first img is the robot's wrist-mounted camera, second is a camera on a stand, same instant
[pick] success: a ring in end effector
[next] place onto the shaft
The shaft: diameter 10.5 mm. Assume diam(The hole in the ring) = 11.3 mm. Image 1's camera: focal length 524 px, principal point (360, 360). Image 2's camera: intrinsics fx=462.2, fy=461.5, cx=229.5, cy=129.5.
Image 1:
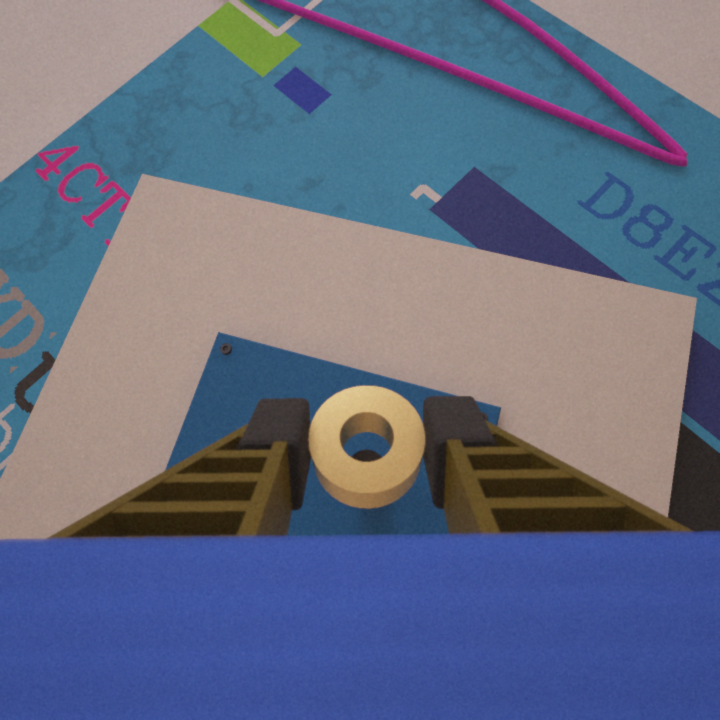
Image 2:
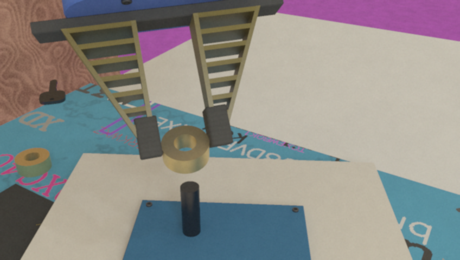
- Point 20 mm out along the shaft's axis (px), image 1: (361, 462)
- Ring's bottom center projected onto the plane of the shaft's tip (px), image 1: (371, 464)
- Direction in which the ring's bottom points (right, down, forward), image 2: [-0.02, 0.69, 0.72]
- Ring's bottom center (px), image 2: (186, 155)
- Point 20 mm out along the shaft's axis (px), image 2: (188, 155)
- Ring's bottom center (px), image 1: (367, 455)
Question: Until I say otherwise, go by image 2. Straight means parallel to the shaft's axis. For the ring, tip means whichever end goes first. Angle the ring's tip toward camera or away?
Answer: toward
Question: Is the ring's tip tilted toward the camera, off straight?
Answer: No.
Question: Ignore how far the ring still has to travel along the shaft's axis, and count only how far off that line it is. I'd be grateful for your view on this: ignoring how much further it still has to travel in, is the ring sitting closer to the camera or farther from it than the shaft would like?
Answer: closer
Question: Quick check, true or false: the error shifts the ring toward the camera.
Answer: True
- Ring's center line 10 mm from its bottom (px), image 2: (185, 142)
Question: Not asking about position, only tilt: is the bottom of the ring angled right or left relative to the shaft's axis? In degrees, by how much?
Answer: Right, 0.7 deg
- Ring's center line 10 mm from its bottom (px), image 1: (366, 436)
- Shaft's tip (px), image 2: (189, 186)
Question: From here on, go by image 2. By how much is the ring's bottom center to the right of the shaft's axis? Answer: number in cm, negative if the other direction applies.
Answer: -0.1
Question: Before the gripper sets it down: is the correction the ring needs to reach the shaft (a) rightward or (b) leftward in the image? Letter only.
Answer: a
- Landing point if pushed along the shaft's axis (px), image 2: (187, 188)
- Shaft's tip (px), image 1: (366, 469)
